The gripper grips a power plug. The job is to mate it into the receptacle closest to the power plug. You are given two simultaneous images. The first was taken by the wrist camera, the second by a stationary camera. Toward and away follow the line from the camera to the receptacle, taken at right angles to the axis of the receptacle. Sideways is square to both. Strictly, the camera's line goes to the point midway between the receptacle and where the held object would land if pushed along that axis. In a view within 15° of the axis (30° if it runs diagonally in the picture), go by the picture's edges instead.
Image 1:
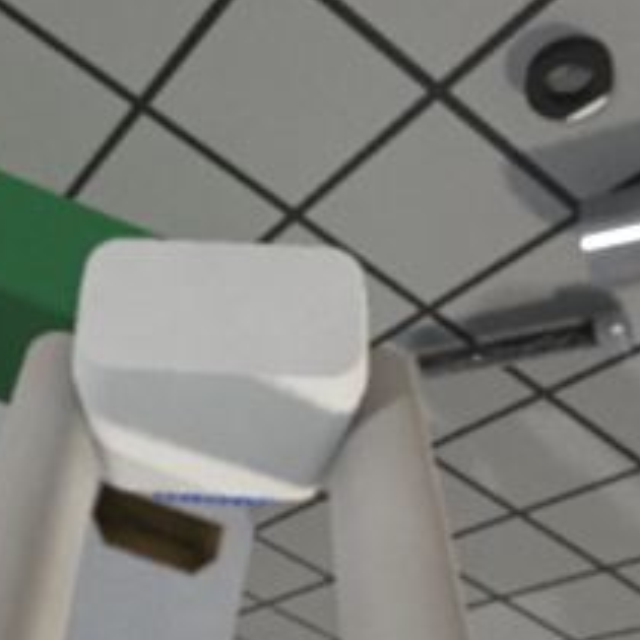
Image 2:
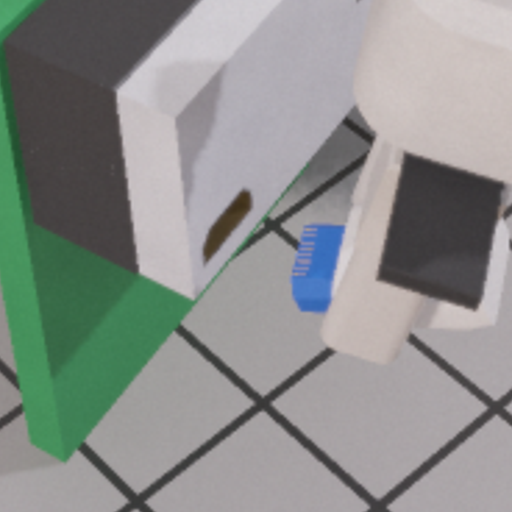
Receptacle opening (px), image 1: x=156, y=531
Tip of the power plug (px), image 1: x=212, y=470
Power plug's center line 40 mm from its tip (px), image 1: x=219, y=347
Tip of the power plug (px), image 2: x=303, y=263
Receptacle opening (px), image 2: x=227, y=222
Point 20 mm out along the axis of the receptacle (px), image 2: x=295, y=255
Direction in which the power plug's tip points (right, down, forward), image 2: [-0.90, 0.08, 0.42]
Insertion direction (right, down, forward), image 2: [-0.82, -0.29, 0.49]
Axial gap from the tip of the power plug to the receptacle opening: 23.0 mm
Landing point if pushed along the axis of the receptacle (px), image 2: x=224, y=226
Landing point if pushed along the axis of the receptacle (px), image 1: x=162, y=533

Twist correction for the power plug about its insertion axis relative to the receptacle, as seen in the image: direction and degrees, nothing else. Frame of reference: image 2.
clockwise 11°

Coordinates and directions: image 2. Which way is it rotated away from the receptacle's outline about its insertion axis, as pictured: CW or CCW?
CCW

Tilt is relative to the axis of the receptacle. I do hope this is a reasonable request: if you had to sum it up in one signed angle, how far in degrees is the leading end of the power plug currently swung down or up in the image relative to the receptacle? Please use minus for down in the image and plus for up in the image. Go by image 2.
-22°

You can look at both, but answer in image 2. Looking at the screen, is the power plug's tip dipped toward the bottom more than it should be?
Yes
